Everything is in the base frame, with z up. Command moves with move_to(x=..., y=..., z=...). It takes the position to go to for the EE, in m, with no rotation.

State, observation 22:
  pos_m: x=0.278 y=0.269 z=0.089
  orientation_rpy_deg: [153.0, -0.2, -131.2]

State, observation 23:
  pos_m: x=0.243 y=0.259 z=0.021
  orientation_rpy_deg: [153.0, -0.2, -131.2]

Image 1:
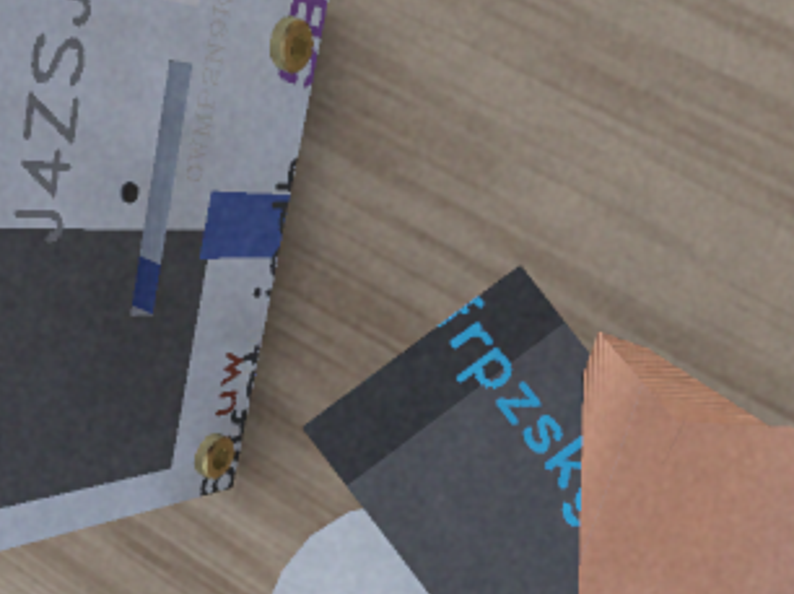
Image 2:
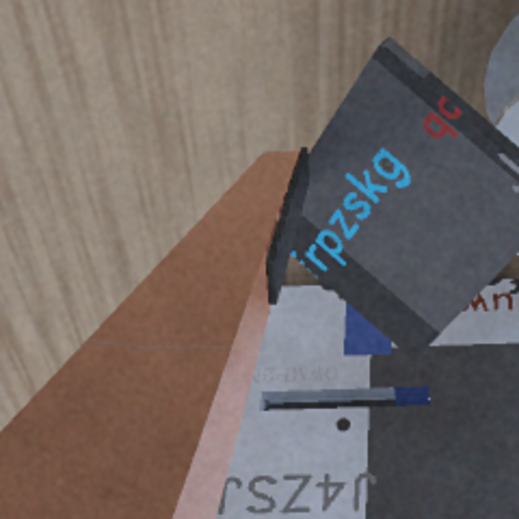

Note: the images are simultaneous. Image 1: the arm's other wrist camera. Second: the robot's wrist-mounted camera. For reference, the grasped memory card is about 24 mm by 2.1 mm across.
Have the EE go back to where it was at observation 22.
move_to(x=0.278, y=0.269, z=0.089)
